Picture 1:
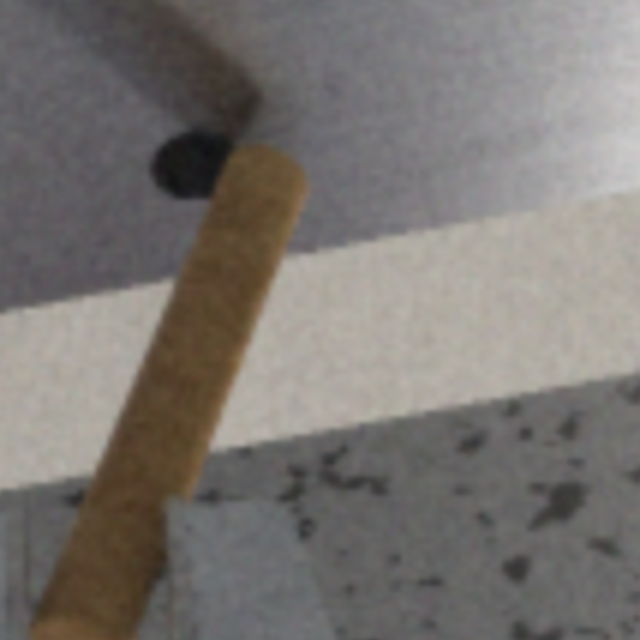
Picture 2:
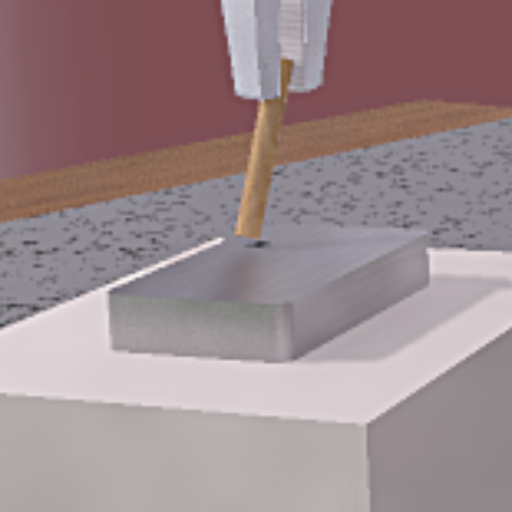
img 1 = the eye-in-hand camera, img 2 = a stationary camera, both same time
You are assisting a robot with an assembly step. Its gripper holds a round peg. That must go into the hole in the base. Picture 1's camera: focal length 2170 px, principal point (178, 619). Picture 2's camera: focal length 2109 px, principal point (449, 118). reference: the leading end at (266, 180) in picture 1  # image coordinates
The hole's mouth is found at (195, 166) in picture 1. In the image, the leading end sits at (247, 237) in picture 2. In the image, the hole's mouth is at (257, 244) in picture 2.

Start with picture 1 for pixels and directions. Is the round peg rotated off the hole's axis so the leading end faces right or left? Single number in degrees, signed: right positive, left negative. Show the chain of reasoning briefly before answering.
Leading end at (266, 180)
30 mm back along its center line: (117, 547)
If it were straight, that would be at (317, 575)
The difference has a component of 195.3 px left
At about 19.18 px/mm, that's 195.3 / 19.18 = 10.2 mm
Its rear end leans asin(10.2 / 30) = 20° that way, so its leading end points right
So: +20
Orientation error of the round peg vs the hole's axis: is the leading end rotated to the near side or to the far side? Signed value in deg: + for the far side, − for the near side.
+4
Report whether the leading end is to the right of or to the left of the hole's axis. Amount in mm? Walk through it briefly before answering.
Leading end at (266, 180), hole at (195, 166)
Gap along the axis ≈ 2.4 mm
Pushed straight in, it lands at (262, 152)
Its miss has a component of 67.8 px right
Scale that way ≈ 16.37 px/mm
Offset = 67.8 / 16.37 = 4.1 mm
So: 4.1 mm right
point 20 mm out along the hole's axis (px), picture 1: (221, 411)
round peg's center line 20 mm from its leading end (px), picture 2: (265, 141)
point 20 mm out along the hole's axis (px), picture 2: (252, 148)
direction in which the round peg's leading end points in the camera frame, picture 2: [-0.18, 0.98, -0.12]
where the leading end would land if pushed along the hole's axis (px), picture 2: (248, 248)
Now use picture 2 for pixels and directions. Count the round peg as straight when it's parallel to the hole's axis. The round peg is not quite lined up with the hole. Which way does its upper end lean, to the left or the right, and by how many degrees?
To the right, 14°
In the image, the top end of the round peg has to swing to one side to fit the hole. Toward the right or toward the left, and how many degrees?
Toward the left, 14°
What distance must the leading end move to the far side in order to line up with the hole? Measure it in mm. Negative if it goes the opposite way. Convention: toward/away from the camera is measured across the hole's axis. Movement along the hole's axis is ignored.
+3.6
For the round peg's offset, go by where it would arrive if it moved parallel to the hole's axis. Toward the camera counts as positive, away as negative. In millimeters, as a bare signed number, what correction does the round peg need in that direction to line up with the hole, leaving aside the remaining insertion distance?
-3.6
